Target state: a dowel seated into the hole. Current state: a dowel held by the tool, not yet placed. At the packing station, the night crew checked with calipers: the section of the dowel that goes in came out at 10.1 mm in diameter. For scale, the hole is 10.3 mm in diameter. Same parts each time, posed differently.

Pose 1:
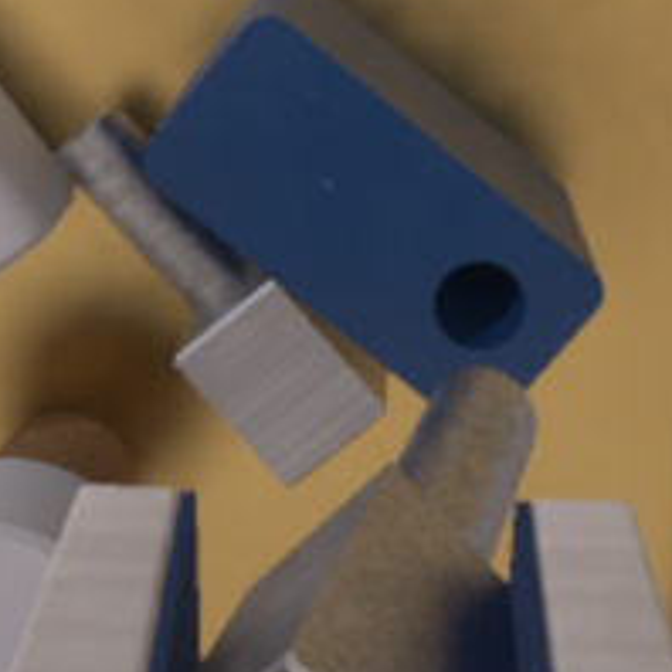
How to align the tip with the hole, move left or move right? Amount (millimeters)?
1.2 mm right
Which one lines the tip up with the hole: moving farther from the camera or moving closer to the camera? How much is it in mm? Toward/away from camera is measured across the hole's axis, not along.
0.6 mm farther
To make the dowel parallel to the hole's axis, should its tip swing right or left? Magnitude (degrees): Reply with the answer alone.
16° left
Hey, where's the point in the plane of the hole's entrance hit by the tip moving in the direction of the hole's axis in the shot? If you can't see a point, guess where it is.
[468, 301]

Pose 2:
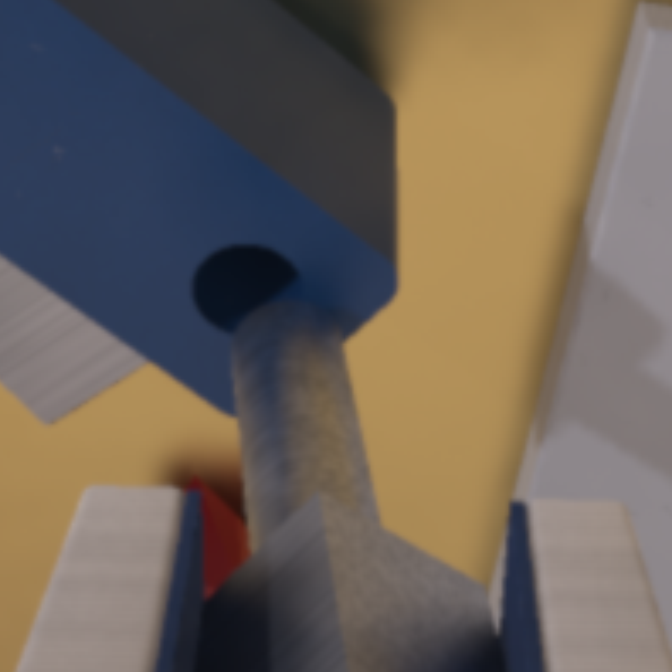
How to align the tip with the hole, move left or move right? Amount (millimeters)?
4.1 mm left
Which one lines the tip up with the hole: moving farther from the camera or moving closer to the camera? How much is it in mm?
3.5 mm closer
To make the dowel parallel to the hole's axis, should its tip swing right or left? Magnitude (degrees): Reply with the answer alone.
10° right
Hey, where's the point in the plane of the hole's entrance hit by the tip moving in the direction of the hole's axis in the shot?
[288, 327]

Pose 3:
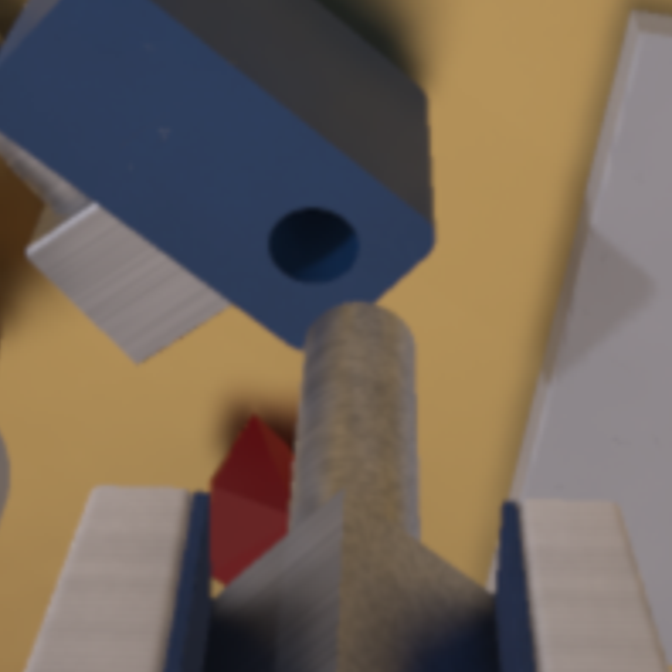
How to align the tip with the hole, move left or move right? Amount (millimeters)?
5.2 mm left
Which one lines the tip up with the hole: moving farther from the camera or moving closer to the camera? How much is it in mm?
9.5 mm farther
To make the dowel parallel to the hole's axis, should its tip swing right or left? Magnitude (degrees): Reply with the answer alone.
0°
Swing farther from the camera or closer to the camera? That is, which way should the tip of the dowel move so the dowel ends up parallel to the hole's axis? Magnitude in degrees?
0°
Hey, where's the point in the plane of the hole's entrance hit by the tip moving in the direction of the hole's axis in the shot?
[364, 176]

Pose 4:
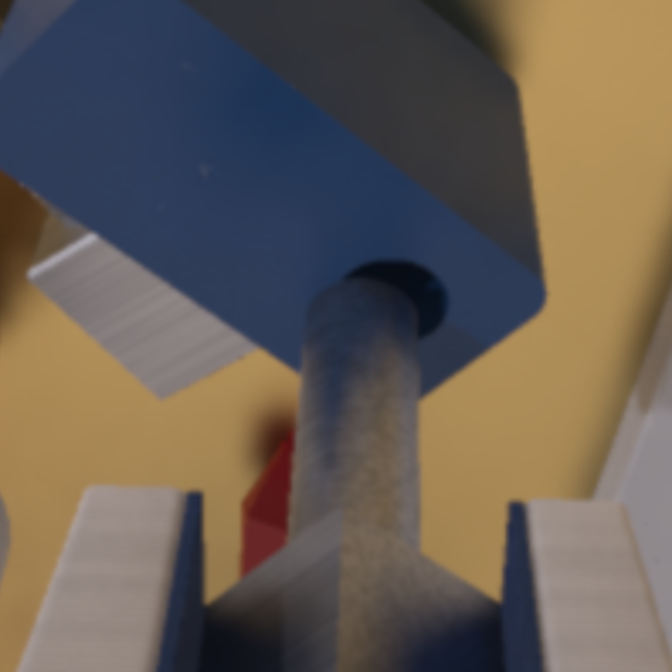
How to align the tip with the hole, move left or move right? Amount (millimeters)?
2.6 mm right
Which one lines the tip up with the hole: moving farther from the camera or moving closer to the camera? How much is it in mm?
2.1 mm closer
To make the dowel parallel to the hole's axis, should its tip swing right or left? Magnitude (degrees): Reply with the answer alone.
0°
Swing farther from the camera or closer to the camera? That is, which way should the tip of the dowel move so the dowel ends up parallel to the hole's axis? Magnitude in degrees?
0°
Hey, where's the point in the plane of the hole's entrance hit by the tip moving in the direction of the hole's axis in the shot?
[361, 320]

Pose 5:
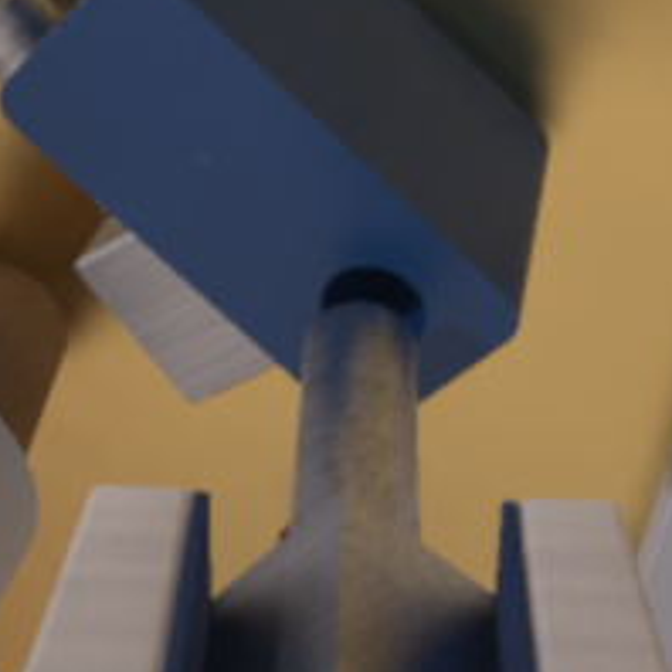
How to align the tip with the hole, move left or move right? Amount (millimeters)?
0.1 mm right
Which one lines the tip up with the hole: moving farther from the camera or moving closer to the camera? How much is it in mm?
0.1 mm farther
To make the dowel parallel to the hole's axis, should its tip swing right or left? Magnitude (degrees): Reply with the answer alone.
11° right
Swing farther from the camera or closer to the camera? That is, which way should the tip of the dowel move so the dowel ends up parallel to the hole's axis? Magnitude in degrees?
4° closer
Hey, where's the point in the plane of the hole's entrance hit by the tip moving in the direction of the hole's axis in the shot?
[372, 310]
